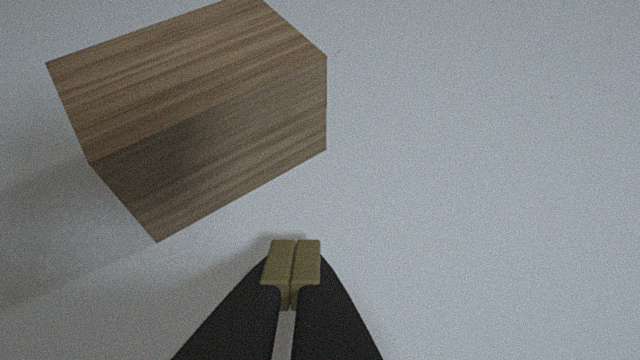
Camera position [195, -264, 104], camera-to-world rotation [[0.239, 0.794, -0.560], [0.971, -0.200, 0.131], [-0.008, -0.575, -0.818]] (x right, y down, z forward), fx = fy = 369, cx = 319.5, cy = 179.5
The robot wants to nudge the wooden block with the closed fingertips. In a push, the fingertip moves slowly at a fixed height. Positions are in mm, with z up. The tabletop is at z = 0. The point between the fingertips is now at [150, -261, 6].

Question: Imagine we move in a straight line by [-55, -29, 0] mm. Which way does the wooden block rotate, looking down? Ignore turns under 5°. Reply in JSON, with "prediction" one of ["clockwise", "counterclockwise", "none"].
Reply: {"prediction": "clockwise"}

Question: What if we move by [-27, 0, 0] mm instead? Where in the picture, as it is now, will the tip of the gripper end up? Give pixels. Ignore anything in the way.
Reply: [279, 176]

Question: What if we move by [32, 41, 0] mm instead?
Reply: [480, 328]
